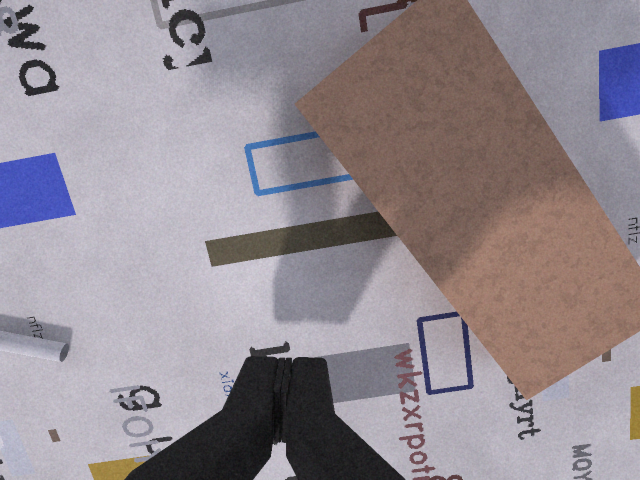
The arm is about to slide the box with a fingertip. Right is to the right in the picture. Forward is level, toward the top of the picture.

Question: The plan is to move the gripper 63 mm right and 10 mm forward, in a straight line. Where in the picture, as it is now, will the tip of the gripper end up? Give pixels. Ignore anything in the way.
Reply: (518, 350)

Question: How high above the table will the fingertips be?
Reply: 16 mm

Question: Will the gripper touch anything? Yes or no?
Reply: Yes

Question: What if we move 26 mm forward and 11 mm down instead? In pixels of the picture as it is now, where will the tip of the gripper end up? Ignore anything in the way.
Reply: (287, 279)

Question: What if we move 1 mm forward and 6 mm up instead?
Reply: (284, 391)
